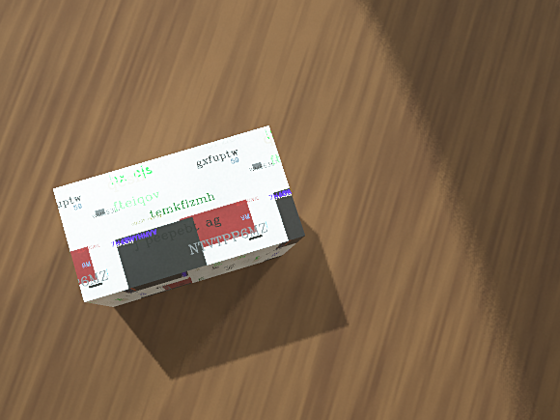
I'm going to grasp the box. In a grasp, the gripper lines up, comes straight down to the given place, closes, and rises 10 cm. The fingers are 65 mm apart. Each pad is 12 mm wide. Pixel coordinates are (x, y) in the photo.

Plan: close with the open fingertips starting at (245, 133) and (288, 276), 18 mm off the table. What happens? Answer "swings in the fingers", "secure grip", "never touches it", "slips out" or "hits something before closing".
secure grip
